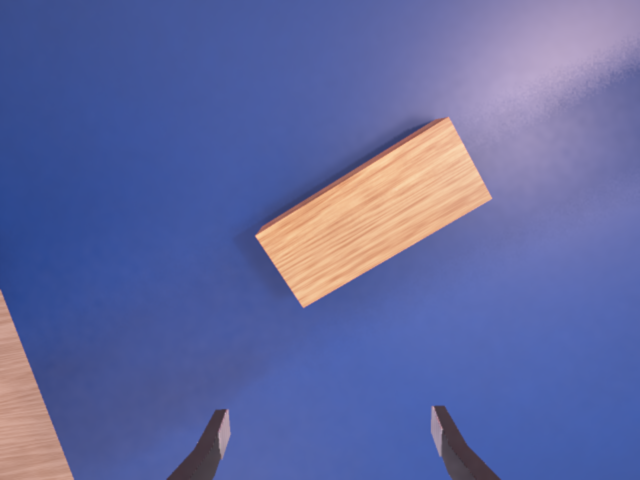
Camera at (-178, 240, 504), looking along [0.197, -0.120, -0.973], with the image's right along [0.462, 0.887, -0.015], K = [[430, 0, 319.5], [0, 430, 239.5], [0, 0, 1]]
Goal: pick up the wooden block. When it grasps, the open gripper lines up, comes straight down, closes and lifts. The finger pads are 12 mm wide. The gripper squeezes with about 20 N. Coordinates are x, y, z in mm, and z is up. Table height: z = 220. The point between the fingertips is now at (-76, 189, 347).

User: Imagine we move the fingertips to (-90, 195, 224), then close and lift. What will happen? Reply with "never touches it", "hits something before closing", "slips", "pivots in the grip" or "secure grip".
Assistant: slips

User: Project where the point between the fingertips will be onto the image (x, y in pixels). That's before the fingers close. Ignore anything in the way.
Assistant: (327, 287)

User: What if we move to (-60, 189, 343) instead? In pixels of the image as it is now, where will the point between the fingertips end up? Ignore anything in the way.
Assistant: (346, 443)

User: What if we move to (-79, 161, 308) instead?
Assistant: (277, 388)

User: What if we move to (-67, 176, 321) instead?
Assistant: (314, 412)

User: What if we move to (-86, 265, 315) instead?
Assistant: (465, 294)
